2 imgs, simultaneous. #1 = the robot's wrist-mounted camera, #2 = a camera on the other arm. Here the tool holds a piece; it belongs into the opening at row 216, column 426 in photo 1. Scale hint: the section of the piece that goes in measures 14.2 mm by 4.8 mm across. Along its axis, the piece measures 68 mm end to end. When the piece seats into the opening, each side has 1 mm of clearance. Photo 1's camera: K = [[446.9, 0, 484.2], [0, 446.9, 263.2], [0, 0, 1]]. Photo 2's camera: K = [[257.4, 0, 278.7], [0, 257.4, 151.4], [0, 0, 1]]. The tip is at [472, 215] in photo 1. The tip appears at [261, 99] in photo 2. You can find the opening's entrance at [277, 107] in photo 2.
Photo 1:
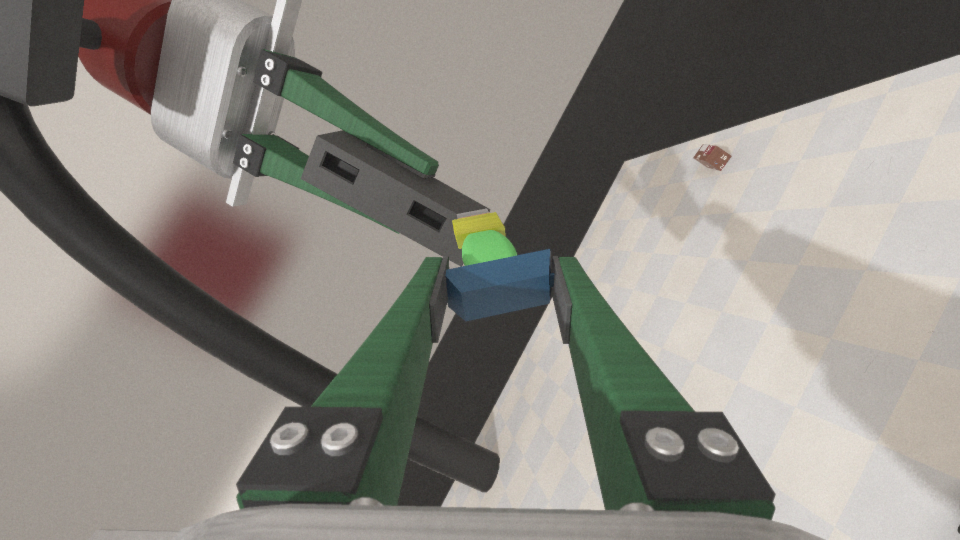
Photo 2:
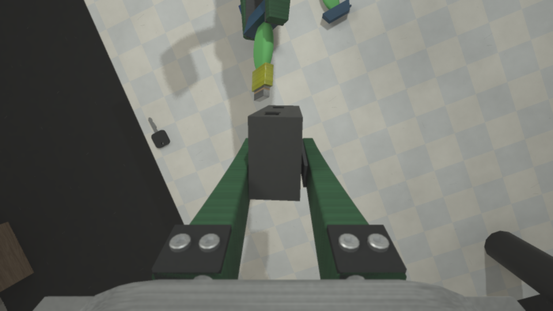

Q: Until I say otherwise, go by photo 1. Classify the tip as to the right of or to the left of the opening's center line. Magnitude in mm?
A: 22.6 mm right
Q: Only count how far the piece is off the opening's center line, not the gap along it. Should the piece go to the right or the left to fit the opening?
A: It should go to the left.
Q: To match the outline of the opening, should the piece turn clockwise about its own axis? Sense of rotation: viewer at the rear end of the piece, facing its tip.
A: Yes
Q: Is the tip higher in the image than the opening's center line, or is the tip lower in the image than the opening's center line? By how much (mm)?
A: 2.2 mm higher
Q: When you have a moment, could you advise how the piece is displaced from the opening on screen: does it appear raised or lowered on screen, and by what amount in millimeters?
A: Raised, 2.2 mm
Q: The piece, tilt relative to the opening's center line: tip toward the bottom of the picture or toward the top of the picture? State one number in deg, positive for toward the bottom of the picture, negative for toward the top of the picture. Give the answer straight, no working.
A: -9
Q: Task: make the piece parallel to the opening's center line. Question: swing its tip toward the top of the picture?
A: No
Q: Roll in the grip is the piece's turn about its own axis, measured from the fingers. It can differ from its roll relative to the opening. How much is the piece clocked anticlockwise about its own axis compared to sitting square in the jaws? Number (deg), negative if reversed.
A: 6
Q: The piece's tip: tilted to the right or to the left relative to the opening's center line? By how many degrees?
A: 17° left
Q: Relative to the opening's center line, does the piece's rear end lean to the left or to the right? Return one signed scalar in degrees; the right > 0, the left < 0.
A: 17
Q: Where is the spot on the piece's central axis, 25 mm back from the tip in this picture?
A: [482, 240]
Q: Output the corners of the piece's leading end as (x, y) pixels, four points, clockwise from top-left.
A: [457, 213], [486, 208], [487, 217], [458, 222]
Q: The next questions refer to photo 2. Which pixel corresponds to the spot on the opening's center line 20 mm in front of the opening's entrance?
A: [277, 74]
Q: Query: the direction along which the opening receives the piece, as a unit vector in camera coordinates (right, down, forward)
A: [-0.01, 0.97, 0.23]
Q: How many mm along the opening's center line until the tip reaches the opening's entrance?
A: 4.5 mm
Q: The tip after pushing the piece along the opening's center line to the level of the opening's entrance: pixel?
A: [261, 105]
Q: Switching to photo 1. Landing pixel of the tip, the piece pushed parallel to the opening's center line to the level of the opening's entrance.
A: [473, 213]
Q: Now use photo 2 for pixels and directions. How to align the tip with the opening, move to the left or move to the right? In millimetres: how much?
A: 10.9 mm right
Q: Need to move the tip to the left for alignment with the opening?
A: No
